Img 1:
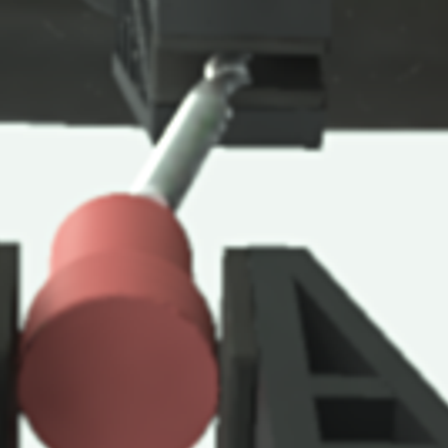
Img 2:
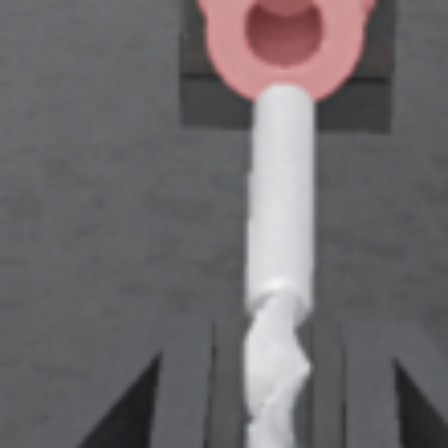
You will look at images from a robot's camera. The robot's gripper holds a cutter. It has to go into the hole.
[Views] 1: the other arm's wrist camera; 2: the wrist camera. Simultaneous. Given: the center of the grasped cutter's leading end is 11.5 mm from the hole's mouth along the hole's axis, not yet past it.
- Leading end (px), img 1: [149, 211]
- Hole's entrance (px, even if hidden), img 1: [121, 260]
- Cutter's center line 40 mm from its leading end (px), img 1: [231, 70]
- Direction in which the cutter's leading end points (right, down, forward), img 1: [-0.21, 0.40, -0.89]
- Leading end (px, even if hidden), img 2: [284, 108]
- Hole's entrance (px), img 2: [284, 31]
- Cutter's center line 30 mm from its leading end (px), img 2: [277, 343]
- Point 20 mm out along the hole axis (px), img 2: [282, 114]
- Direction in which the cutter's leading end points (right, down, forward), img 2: [0.00, -0.59, 0.81]
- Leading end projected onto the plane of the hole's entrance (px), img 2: [285, 60]
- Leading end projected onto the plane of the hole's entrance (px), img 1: [150, 262]
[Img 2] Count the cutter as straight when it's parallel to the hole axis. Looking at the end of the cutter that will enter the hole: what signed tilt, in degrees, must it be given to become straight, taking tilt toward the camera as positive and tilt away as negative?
-12.1°
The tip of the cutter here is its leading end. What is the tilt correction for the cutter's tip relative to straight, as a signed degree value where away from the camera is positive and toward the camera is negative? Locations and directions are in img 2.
+12.1°
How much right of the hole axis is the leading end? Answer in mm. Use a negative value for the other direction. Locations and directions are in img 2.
+0.1
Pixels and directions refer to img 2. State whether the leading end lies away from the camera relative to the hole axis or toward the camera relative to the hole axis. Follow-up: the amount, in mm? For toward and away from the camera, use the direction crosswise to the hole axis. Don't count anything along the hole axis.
Away, 2.3 mm
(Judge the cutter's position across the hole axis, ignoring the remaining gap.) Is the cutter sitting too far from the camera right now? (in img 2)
Yes
